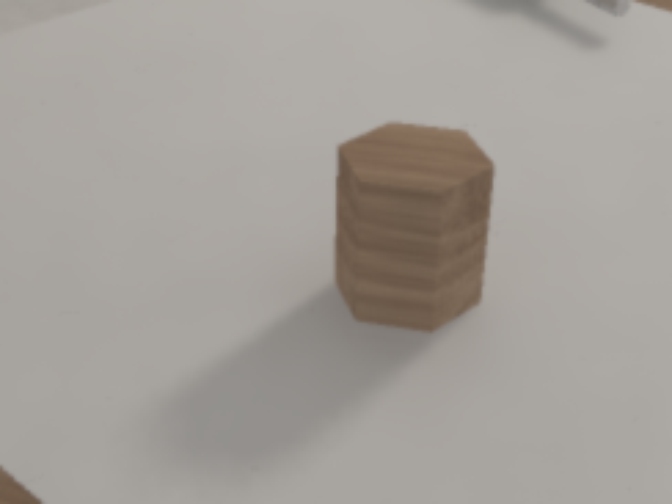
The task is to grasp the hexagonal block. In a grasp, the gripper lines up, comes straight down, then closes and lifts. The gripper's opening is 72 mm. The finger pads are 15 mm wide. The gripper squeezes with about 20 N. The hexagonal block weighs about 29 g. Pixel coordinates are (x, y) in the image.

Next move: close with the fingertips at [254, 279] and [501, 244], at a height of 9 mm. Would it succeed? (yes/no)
yes
